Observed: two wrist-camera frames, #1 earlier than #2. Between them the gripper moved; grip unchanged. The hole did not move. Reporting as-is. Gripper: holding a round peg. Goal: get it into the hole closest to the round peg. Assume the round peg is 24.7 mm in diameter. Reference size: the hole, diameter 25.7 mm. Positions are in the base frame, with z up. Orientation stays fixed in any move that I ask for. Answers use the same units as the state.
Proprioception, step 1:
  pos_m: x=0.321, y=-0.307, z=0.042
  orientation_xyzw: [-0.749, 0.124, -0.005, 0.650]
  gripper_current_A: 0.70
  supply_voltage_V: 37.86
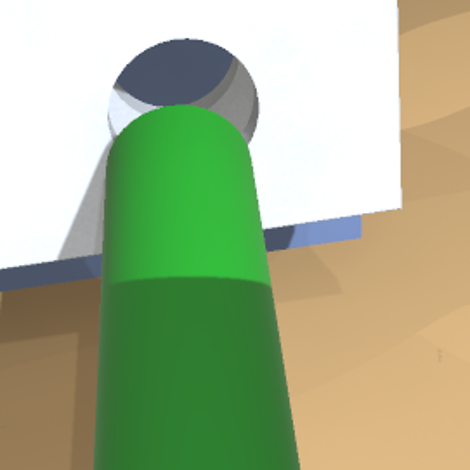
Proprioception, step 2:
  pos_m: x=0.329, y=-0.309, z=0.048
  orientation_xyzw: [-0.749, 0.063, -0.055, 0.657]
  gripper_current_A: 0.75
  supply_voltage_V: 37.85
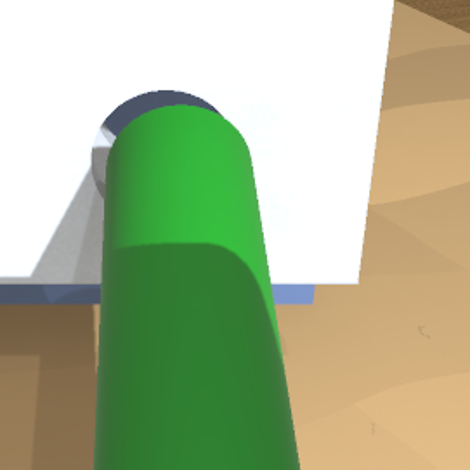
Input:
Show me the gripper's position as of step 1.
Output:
x=0.321, y=-0.307, z=0.042
